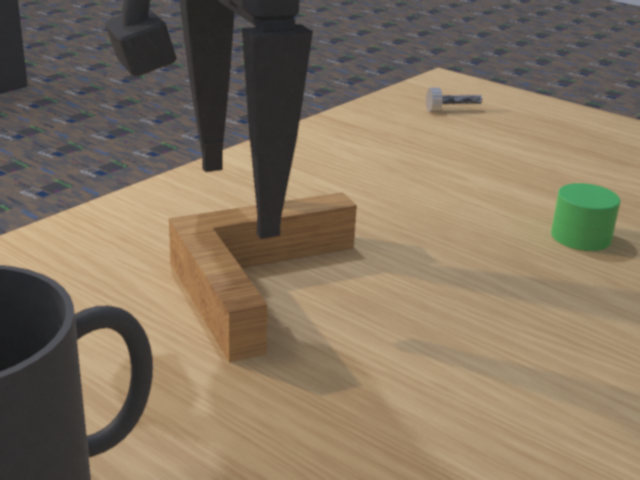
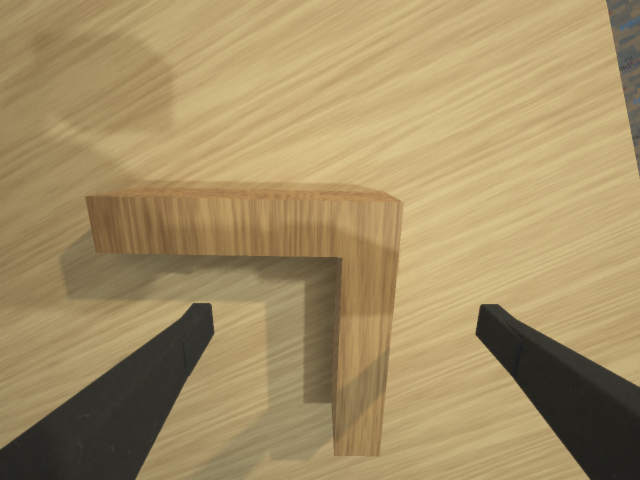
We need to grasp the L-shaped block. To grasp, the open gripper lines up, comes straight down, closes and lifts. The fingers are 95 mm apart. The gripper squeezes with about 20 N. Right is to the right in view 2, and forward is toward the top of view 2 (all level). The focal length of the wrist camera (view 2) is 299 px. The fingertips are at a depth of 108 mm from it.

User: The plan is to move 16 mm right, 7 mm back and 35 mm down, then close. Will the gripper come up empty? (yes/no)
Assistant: no

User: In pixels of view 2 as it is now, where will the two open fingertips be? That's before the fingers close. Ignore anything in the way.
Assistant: (272, 293) and (470, 293)

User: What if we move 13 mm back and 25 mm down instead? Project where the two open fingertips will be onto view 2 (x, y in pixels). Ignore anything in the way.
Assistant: (234, 315) and (444, 316)

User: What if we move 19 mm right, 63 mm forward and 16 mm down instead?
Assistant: (265, 135) and (532, 136)

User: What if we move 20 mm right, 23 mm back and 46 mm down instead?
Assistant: (285, 311) and (464, 312)

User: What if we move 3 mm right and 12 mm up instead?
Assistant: (211, 338) and (505, 338)

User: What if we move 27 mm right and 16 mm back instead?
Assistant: (288, 355) and (541, 356)

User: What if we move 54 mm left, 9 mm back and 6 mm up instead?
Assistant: (53, 352) and (326, 352)

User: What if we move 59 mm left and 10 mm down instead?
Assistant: (72, 305) and (314, 306)
